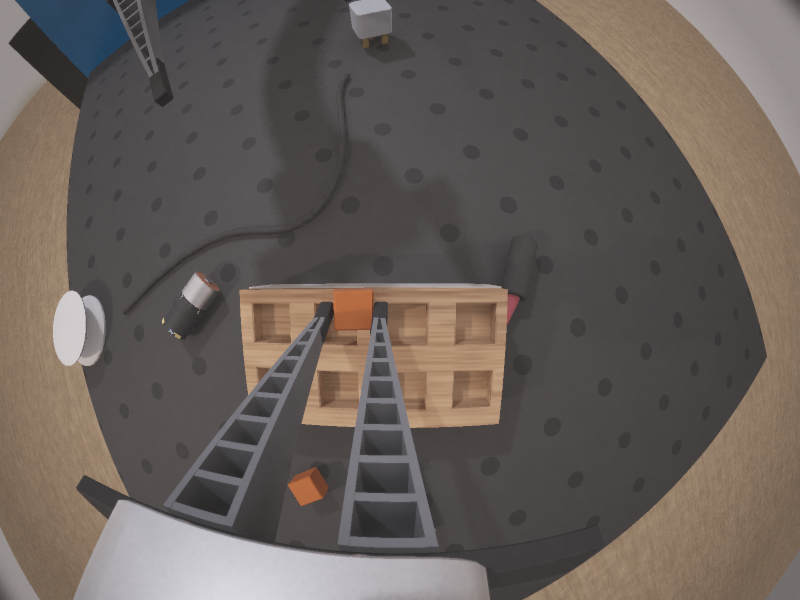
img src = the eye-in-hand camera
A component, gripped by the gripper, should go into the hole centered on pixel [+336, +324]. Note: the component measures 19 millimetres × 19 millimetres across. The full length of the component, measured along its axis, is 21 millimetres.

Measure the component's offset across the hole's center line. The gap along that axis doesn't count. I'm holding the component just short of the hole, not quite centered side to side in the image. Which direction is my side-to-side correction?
Leftward.

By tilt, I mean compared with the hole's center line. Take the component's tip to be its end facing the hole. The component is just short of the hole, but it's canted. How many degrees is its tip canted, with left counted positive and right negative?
+11°

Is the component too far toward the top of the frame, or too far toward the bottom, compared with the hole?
Too far toward the top

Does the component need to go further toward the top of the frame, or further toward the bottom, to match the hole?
Further toward the bottom
